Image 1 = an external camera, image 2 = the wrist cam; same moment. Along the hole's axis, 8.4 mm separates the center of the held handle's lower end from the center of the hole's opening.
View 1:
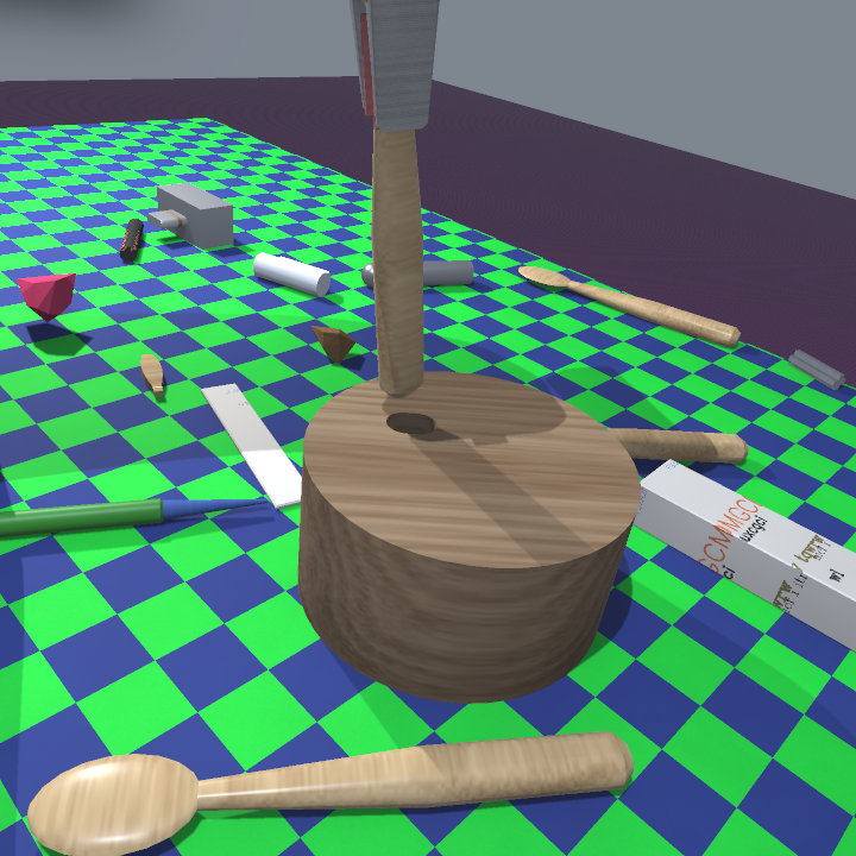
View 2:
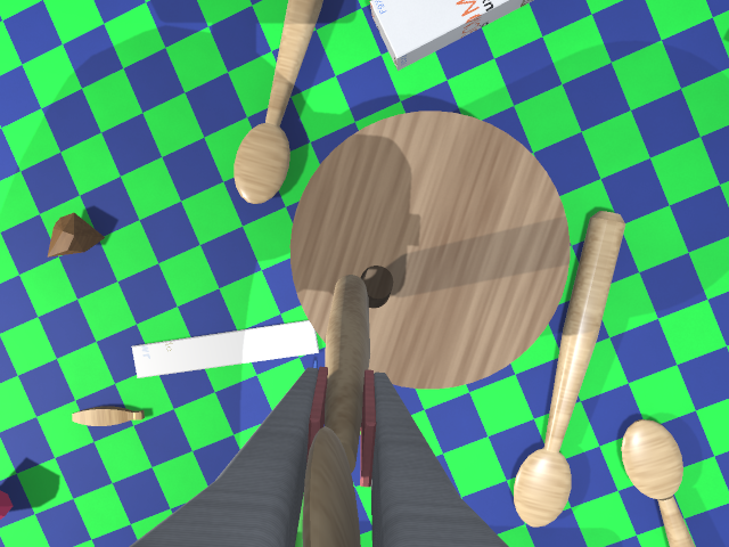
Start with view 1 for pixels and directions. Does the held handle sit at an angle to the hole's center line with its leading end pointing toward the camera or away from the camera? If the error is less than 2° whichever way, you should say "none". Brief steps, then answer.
If it were straight, the held handle would be seen about 61° from end-on
It's seen about 53° from end-on
Its rear end leans 61 - 53 = 8° toward the camera, so its leading end points away from the camera
Final answer: Away
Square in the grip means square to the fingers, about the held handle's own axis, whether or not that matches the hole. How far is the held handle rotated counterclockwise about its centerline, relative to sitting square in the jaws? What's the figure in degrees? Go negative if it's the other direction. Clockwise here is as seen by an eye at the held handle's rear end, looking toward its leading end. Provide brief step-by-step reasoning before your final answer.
Across its leading end, its midline runs from [390, 395] to [413, 386]
Square in the fingers, that would run from [388, 393] to [415, 388]
So it's rolled about 17° counterclockwise
Final answer: 17
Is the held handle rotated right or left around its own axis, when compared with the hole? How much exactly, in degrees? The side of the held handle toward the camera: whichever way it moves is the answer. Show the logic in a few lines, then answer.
Across its leading end, its midline runs from [390, 395] to [413, 386]
Matched to the hole, that would run from [388, 391] to [415, 390]
So it's rolled about 30° right
Final answer: Right, 30°
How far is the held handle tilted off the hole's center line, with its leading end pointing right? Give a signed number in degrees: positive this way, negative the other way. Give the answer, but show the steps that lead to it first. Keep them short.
Leading end at [401, 390]
50 mm back along its center line: [398, 263]
If it were straight, that would be at [417, 255]
The difference has a component of 18.3 px left
At about 3.16 px/mm, that's 18.3 / 3.16 = 5.8 mm
Its rear end leans asin(5.8 / 50) = 7° that way, so its leading end points right
Final answer: 7
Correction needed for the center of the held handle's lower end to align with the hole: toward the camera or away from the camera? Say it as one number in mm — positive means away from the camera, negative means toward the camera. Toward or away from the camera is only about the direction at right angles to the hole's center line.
-7.4
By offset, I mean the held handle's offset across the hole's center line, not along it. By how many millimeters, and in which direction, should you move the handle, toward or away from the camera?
7.4 mm toward the camera
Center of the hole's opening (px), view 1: [411, 423]
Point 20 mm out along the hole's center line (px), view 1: [418, 373]
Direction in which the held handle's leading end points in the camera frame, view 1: [0.00, 0.77, 0.64]
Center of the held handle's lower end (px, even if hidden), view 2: [351, 292]
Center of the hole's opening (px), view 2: [375, 286]
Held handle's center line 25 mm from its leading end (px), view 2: [350, 310]
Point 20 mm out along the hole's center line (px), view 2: [371, 291]
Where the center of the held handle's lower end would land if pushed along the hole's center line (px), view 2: [354, 290]
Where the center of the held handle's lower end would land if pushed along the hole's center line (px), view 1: [399, 410]
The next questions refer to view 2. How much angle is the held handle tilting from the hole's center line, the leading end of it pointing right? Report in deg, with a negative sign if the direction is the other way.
-5
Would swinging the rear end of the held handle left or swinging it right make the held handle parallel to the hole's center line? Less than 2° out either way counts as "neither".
Left
